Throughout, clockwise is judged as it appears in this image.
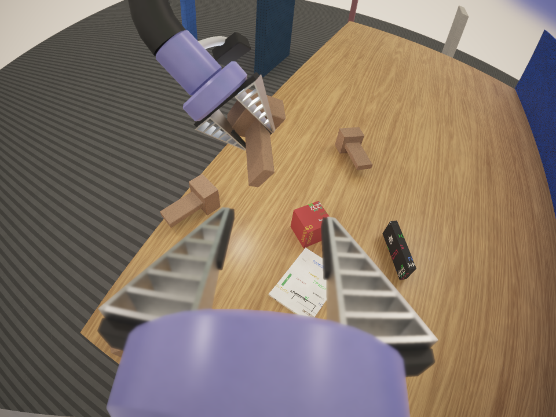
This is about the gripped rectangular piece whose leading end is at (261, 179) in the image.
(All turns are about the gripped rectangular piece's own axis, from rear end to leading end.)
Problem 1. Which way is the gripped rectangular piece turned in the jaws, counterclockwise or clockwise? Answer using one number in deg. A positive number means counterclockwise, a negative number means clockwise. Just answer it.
16
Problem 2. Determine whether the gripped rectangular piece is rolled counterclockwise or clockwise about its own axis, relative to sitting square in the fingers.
Counterclockwise
